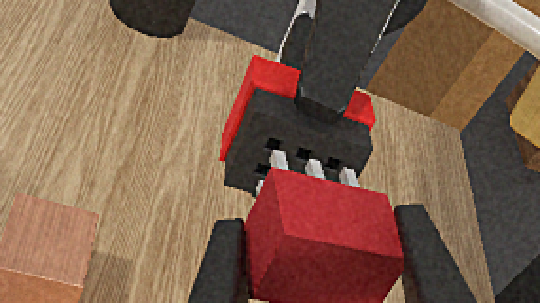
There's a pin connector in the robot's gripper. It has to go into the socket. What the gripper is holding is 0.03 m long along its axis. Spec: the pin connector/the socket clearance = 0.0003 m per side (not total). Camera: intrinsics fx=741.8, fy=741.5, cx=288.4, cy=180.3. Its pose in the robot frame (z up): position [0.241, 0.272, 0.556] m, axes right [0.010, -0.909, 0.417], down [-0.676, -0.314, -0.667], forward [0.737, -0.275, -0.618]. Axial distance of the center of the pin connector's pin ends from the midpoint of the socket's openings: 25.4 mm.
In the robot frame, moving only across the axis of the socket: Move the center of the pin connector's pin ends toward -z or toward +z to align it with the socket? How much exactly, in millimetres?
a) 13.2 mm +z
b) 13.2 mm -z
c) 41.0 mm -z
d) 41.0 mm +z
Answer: b

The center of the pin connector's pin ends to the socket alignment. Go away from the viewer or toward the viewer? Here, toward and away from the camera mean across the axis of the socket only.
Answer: away

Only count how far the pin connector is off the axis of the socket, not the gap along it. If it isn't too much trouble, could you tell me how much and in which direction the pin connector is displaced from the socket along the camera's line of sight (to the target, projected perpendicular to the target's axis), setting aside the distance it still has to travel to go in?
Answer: 14.3 mm toward the camera

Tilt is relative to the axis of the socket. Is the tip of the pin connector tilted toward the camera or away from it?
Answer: toward

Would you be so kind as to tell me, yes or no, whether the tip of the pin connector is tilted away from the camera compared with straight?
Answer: No

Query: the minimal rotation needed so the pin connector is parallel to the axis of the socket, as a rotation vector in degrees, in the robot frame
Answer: [-1, 0, -8]

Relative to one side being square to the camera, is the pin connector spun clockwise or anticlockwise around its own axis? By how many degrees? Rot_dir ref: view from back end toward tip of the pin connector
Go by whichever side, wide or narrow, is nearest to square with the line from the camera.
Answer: 34° clockwise
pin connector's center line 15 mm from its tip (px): (316, 225)
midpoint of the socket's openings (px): (297, 167)

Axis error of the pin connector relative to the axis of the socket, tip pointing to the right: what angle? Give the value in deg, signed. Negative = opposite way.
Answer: -7

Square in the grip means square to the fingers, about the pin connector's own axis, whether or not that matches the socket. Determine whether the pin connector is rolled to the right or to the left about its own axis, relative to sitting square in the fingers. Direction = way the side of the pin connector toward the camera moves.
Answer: right

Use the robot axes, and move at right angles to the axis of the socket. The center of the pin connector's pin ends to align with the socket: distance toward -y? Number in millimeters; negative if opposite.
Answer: 5.2
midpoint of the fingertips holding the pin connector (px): (320, 231)
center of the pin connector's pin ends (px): (305, 178)

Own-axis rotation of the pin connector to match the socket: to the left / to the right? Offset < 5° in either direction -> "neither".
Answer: neither

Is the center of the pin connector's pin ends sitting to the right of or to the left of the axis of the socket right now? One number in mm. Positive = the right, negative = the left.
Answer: 1.6

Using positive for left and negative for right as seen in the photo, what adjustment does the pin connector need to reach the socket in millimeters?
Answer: +1.6 mm
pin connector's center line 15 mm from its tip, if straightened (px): (307, 222)
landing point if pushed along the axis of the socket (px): (301, 118)
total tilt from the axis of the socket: 8°
